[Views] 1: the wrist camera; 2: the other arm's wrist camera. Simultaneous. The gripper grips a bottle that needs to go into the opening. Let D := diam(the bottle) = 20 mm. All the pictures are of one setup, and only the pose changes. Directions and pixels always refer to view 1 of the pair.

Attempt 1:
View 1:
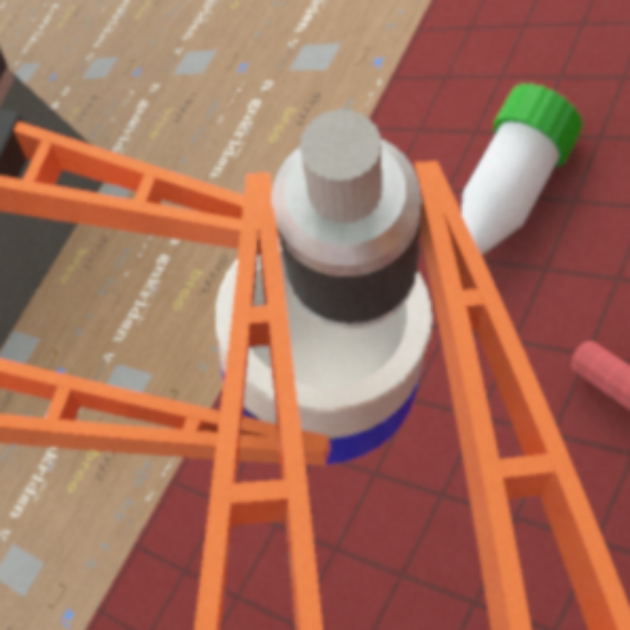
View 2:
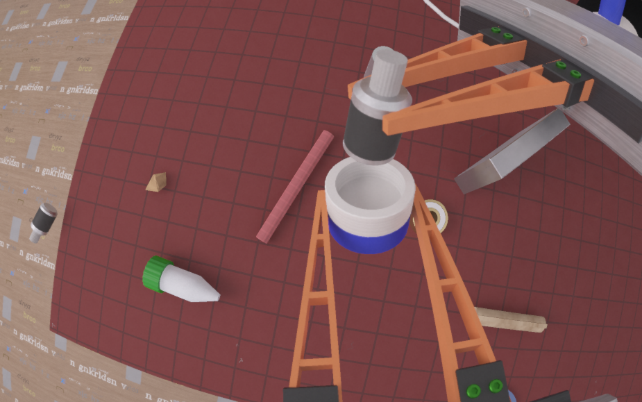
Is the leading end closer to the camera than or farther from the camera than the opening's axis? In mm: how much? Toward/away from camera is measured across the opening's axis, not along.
closer, 0.2 mm
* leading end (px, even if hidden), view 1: (353, 272)
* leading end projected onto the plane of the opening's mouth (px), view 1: (349, 314)
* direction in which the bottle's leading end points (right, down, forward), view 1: [0.18, 0.41, 0.89]
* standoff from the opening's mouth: 13.2 mm

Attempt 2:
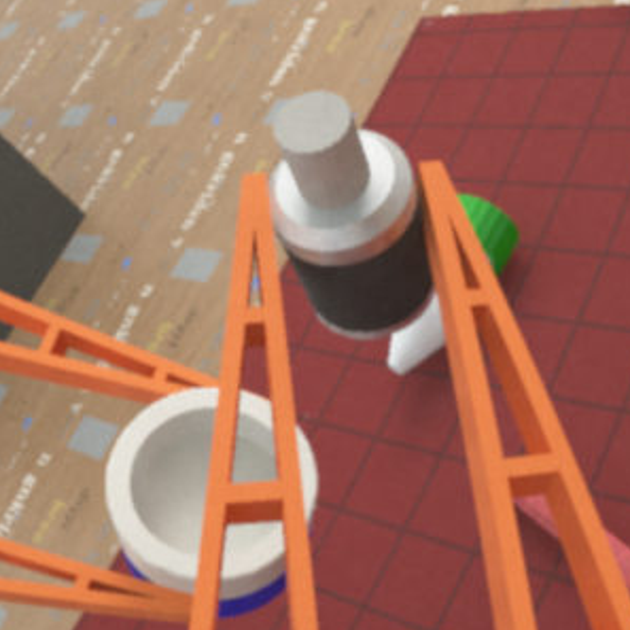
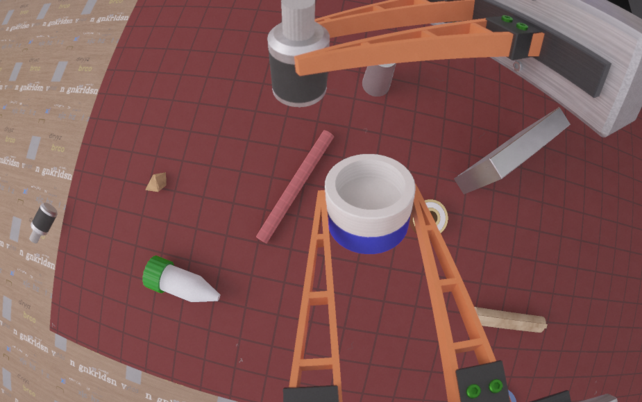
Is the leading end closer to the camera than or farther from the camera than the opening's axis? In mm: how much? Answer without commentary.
farther, 19.6 mm
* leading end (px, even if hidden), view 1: (376, 287)
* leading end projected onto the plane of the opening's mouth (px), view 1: (359, 386)
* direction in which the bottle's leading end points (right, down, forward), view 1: [0.34, 0.54, 0.77]
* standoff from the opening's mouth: 32.1 mm

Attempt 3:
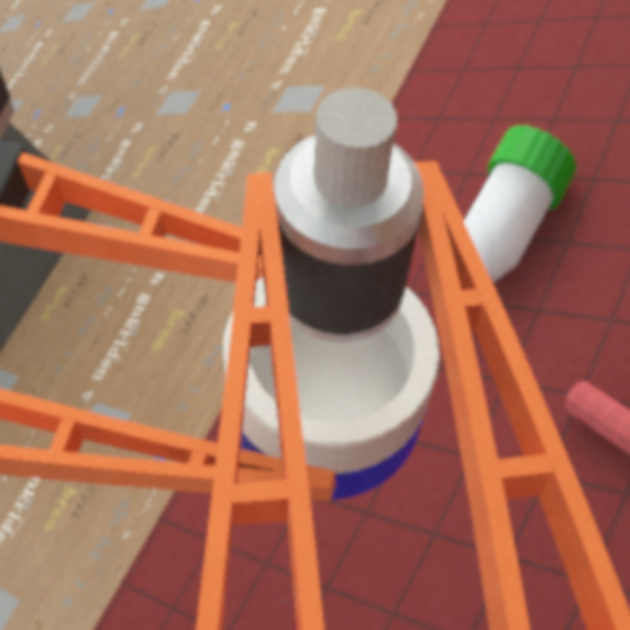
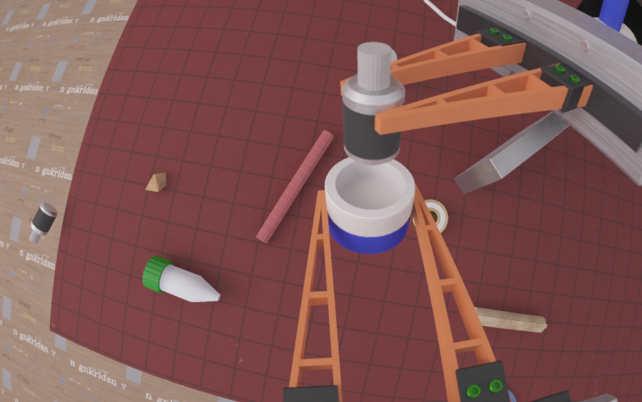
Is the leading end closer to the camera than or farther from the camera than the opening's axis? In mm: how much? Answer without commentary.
0.0 mm
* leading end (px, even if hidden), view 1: (338, 291)
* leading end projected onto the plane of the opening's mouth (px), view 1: (331, 346)
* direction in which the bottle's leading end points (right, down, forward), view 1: [0.06, 0.57, 0.82]
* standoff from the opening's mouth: 16.7 mm

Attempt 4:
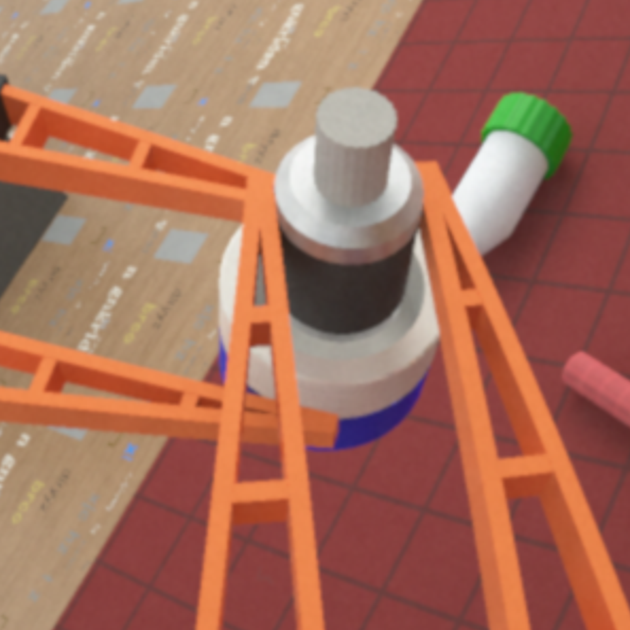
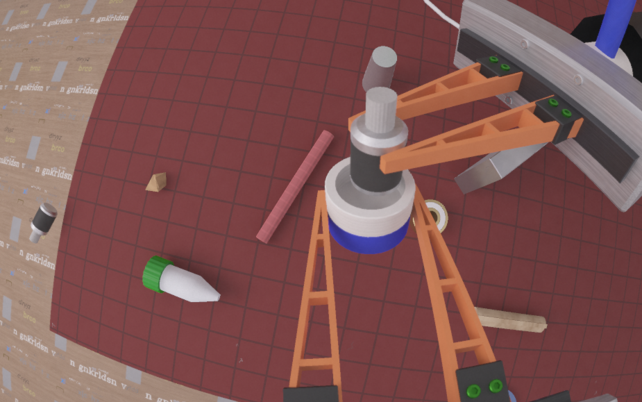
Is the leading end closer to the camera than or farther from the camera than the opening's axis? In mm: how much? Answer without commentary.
closer, 2.2 mm
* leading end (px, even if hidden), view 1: (338, 291)
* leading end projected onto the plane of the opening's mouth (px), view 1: (337, 293)
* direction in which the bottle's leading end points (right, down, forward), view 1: [0.06, 0.57, 0.82]
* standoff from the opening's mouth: 0.4 mm
